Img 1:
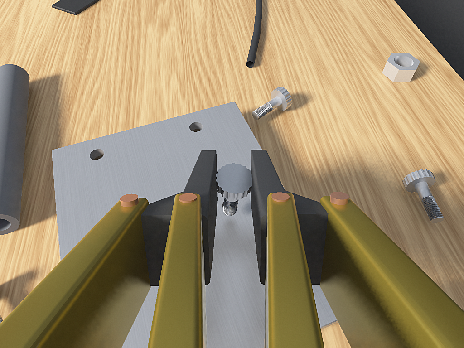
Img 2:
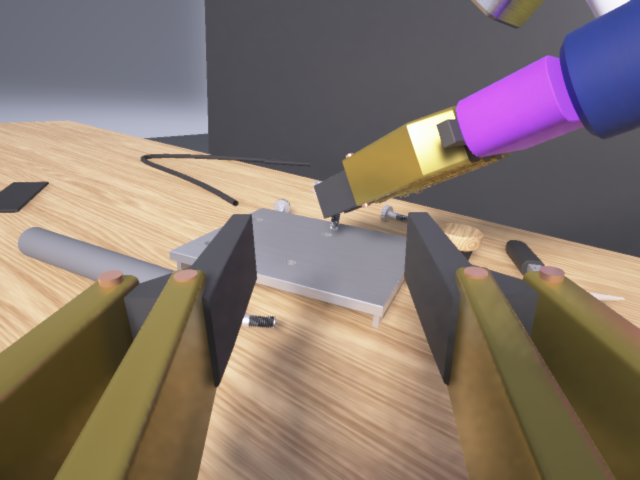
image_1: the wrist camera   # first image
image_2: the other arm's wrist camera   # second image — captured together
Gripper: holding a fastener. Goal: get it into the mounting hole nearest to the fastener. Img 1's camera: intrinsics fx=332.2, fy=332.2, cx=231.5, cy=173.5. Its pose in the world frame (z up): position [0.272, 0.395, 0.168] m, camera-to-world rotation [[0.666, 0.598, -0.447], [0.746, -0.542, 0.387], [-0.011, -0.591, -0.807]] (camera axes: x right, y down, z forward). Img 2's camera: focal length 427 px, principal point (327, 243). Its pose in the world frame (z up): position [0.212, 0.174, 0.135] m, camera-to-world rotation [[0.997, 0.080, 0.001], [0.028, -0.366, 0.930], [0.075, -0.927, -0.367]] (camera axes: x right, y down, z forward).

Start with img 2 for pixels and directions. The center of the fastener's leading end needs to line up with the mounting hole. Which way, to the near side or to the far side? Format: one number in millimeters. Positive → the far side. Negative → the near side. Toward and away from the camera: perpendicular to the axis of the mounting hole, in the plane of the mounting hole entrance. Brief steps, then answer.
Img 2: leading end at (333, 228), mounting hole at (326, 234)
Img 1: leading end at (229, 210), mounting hole at (230, 205)
Let g be the gap along the axis, d the offset away from img 2's camera, and s the offset to the right in img 2
s ≈ 4.8 mm
In img 2 it looks 4.5 mm out along the axis: 0.94 g + 0.35 d = 4.5
In img 1 it looks -0.3 mm across the axis (right is positive): 0.77 d + 0.64 s = -0.3
Solving: g = 6.4 mm, d = -4.4 mm
=> +4.4
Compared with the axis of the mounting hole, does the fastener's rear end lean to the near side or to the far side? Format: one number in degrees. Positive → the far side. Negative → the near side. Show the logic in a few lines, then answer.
Leading end at (333, 228)
10 mm back along its center line: (336, 213)
If it were straight, that would be at (335, 214)
The difference has a component of 0.3 px to the far side
At about 0.46 px/mm, that's 0.3 / 0.46 = 0.7 mm
Its rear end leans asin(0.7 / 10) = 4° that way, so its leading end points to the near side
=> +4
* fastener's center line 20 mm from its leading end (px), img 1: (233, 185)
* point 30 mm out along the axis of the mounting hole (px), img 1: (229, 166)
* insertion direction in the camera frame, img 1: [0.01, 0.59, 0.81]
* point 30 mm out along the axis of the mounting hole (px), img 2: (329, 191)
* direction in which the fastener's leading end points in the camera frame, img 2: [-0.14, 0.94, 0.30]
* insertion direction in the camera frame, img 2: [-0.07, 0.93, 0.37]
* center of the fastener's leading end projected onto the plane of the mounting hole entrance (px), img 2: (333, 237)
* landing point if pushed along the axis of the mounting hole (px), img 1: (230, 217)
